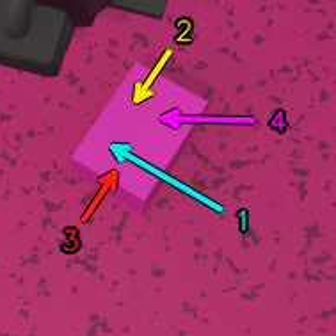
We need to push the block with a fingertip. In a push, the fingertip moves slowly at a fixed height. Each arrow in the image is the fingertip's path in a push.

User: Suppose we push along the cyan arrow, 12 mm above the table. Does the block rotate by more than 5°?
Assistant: Yes
